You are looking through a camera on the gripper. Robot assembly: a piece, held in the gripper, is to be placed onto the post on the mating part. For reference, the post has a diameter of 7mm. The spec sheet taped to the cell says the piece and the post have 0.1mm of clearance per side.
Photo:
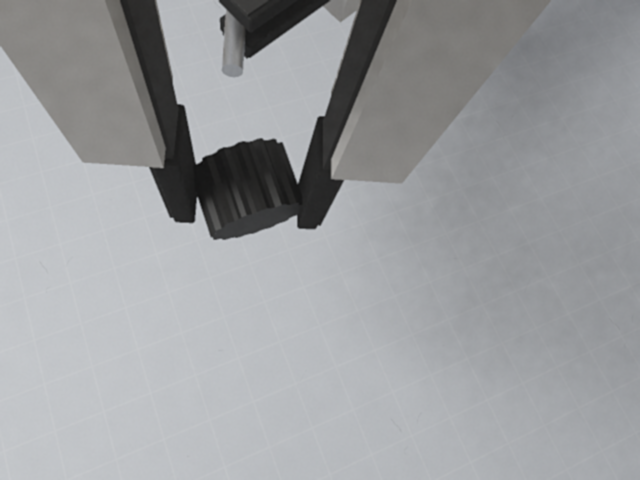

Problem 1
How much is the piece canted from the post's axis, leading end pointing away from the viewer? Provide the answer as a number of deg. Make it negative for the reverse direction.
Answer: -4

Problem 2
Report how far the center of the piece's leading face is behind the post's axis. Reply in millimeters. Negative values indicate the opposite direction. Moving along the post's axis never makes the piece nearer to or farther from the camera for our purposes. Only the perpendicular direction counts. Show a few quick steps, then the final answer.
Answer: Leading end at (237,161), post at (232,70)
Gap along the axis ≈ 33.0 mm
Pushed straight on, it lands at (243,68)
Its miss has a component of 4.1 px toward the viewer
Scale that way ≈ 1.87 px/mm
Offset = 4.1 / 1.87 = 2.2 mm
Answer: -2.2

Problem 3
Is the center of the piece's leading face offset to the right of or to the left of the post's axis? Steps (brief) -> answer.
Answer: Leading end at (237,161), post at (232,70)
Gap along the axis ≈ 33.0 mm
Pushed straight on, it lands at (243,68)
Its miss has a component of 10.8 px to the right
Scale that way ≈ 3.13 px/mm
Offset = 10.8 / 3.13 = 3.5 mm
Answer: right
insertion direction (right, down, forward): [0.01, -0.96, 0.29]
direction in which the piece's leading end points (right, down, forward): [-0.33, -0.93, 0.14]
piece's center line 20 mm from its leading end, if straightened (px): (234,223)
